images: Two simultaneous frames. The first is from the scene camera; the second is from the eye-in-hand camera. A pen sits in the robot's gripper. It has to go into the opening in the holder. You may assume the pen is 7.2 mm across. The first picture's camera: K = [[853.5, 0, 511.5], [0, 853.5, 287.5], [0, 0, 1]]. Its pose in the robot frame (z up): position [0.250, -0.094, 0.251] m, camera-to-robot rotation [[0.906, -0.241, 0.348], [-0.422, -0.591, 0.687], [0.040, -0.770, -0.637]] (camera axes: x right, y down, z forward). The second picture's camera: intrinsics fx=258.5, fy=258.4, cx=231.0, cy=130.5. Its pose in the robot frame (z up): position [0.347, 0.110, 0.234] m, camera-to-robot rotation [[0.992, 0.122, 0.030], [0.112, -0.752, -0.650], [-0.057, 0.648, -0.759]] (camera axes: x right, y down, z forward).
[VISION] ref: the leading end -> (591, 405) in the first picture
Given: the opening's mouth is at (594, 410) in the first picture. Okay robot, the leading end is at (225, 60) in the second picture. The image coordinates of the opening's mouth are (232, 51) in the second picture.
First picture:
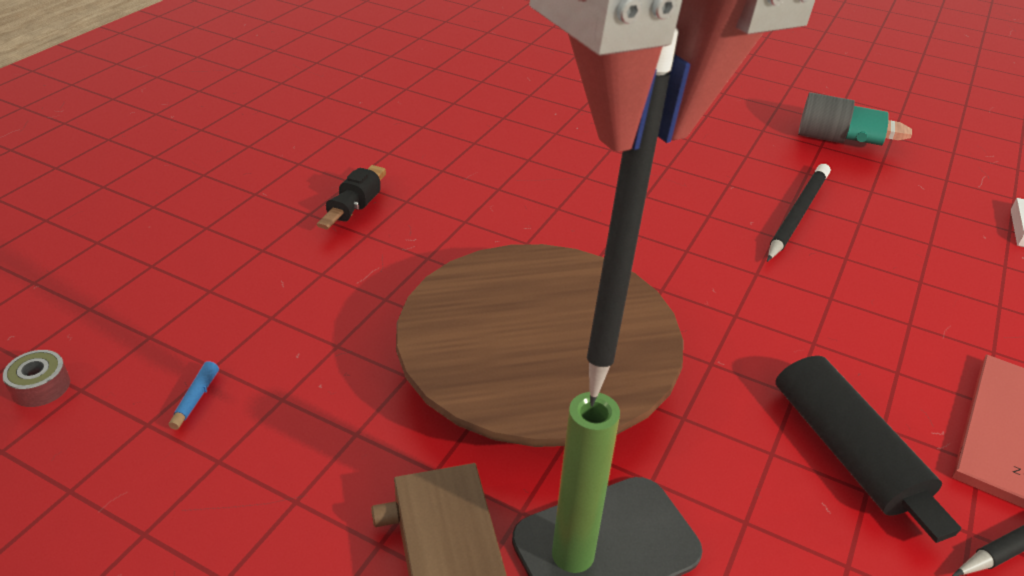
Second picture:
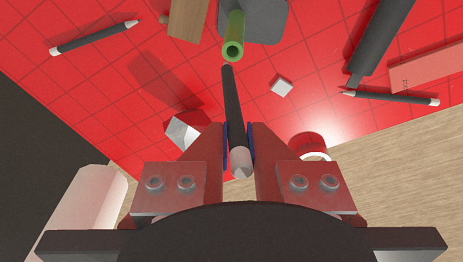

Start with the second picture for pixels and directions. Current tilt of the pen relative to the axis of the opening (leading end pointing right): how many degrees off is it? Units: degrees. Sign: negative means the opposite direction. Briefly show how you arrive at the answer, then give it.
Leading end at (225, 60)
50 mm back along its center line: (230, 96)
If it were straight, that would be at (217, 106)
The difference has a component of 11.6 px right
At about 2.07 px/mm, that's 11.6 / 2.07 = 5.6 mm
Its back end leans asin(5.6 / 50) = 6° that way, so its leading end points left
Answer: -6

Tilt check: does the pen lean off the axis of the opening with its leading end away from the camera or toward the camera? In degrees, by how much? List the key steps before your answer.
Leading end at (225, 60)
50 mm back along its center line: (230, 96)
If it were straight, that would be at (217, 106)
The difference has a component of 10.2 px toward the camera
At about 1.72 px/mm, that's 10.2 / 1.72 = 5.9 mm
Its back end leans asin(5.9 / 50) = 7° that way, so its leading end points away from the camera
Answer: away, 7 degrees

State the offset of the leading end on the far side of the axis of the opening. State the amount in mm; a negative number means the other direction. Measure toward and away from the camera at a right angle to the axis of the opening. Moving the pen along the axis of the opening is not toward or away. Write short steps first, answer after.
The second picture: leading end at (225, 60), opening at (232, 51)
The first picture: leading end at (591, 405), opening at (594, 410)
Let g be the gap along the axis, d the offset away from the second picture's camera, and s the offset to the right in the second picture
s ≈ -3.6 mm
In the second picture it looks 6.0 mm out along the axis: 0.4 g + 0.92 d + 0.02 s = 6.0
In the first picture it looks 1.1 mm out along the axis: 0.68 g - 0.61 d + 0.4 s = 1.1
Solving: g = 6.9 mm, d = 3.6 mm
Answer: 3.6
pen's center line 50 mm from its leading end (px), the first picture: (621, 242)
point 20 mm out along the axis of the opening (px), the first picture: (602, 359)
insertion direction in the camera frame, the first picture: [-0.04, 0.77, 0.64]
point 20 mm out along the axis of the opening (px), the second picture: (230, 66)
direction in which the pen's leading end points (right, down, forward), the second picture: [-0.07, -0.57, 0.82]
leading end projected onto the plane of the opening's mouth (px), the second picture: (226, 56)
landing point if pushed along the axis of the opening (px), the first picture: (589, 423)
